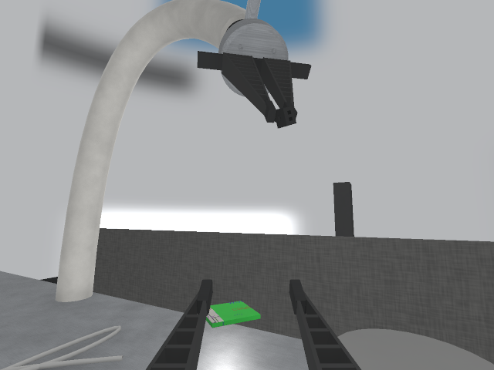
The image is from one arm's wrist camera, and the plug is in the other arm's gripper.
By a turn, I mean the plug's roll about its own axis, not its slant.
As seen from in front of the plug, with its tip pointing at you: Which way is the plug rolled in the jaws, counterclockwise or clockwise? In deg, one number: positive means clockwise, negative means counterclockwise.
-18.0
